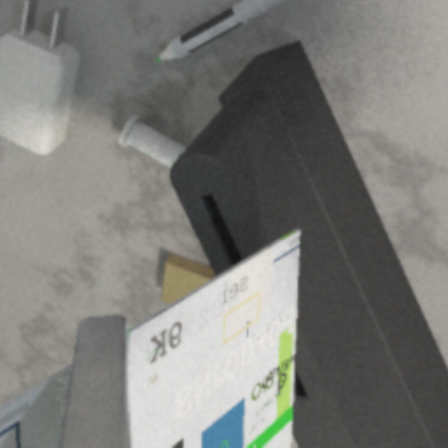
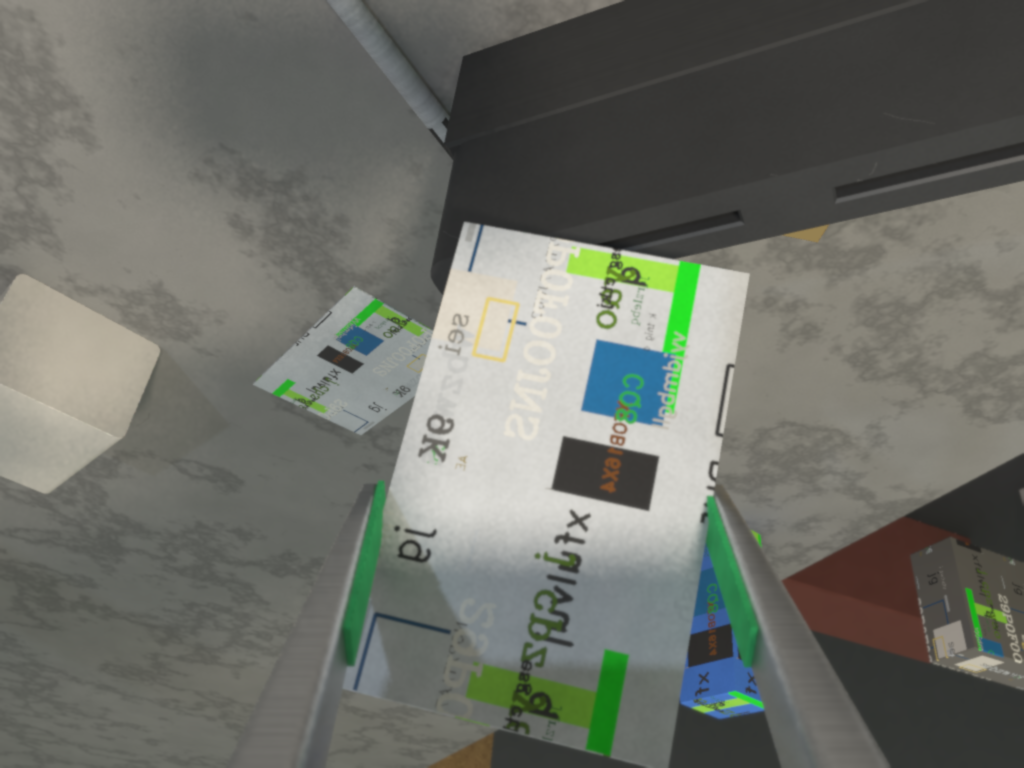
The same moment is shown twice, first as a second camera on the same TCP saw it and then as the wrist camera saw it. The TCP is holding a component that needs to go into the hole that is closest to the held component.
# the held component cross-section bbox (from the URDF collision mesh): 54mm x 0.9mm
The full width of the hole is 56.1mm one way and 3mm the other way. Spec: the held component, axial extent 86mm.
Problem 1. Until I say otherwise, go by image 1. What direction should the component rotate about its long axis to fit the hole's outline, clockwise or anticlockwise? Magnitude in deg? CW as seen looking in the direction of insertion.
23° anticlockwise
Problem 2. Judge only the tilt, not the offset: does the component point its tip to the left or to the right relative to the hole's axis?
Right
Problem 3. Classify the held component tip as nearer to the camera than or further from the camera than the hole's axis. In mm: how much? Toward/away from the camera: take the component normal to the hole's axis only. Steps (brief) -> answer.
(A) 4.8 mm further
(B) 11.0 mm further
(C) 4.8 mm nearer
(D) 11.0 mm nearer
Image 1: tip at (293, 345), hole at (254, 299)
Image 2: tip at (604, 247), hole at (602, 250)
Let g be the gap along the axis, d the offset away from image 1's camera, and s the offset to the right in image 1
s ≈ 11.9 mm
In image 1 it looks 4.1 mm out along the axis: 0.66 g + 0.75 d - 0.04 s = 4.1
In image 2 it looks 0.2 mm across the axis (right is positive): 0.92 d + 0.39 s = 0.2
Solving: g = 12.4 mm, d = -4.8 mm
Final answer: C
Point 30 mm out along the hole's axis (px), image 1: (209, 389)
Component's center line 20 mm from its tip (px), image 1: (239, 388)
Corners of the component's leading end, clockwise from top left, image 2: (471, 222), (742, 271), (741, 273), (472, 224)
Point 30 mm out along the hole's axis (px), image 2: (597, 364)
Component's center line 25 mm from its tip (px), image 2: (576, 370)
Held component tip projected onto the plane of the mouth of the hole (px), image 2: (606, 202)
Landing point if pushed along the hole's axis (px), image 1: (307, 309)
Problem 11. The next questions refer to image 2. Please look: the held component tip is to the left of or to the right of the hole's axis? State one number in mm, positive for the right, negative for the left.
0.2
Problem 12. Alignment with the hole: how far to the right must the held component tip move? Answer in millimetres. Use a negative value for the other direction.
-0.2
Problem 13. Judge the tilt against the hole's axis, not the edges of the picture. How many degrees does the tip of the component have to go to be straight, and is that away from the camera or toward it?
18°, away from the camera
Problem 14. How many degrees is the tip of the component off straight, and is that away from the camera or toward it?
18°, toward the camera
